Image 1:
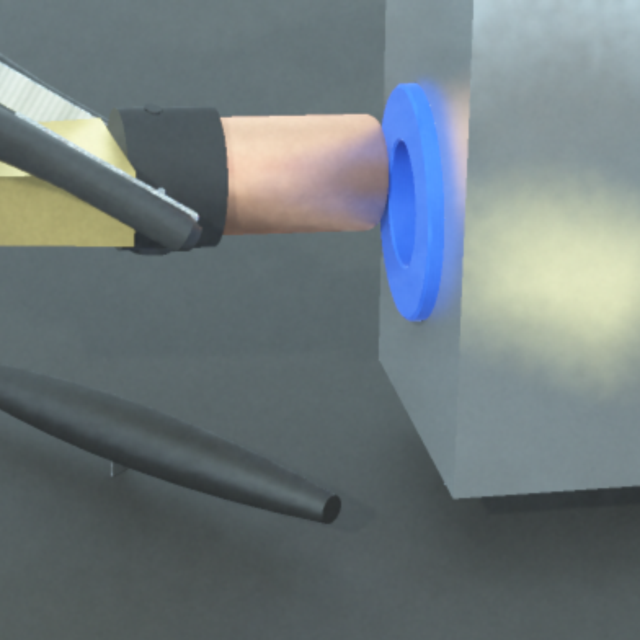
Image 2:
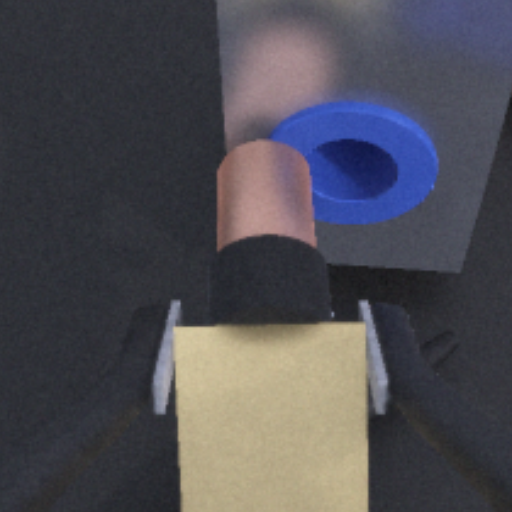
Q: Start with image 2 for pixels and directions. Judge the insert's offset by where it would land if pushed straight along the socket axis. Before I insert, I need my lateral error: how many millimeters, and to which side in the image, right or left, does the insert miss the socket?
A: 14.5 mm, left

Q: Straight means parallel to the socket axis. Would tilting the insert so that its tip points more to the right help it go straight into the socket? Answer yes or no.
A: yes

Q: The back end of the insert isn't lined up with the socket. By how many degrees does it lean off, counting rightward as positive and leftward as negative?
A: +6°

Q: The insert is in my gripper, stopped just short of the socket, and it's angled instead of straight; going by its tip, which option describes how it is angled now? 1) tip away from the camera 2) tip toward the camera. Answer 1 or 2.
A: 1
